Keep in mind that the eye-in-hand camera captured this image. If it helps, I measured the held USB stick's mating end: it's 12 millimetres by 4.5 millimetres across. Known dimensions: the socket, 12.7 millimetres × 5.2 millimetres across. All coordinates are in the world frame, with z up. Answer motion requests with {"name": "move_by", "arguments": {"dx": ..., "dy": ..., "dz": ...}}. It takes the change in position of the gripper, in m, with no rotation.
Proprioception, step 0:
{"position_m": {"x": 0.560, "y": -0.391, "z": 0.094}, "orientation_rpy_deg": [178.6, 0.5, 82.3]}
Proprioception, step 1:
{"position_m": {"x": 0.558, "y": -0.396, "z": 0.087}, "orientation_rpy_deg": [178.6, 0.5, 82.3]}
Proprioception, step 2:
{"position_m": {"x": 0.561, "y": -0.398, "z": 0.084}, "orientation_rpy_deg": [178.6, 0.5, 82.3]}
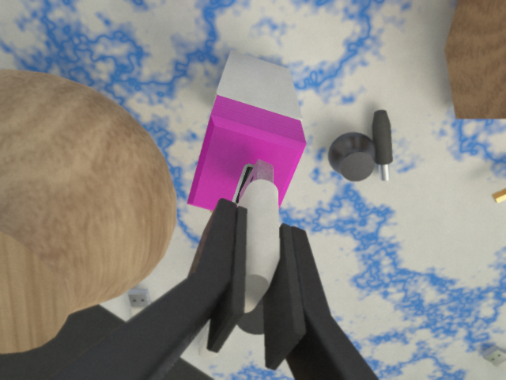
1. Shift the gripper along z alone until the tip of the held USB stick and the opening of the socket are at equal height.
{"name": "move_by", "arguments": {"dx": 0.000, "dy": 0.000, "dz": -0.004}}

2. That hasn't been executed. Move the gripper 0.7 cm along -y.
{"name": "move_by", "arguments": {"dx": 0.000, "dy": -0.007, "dz": 0.000}}
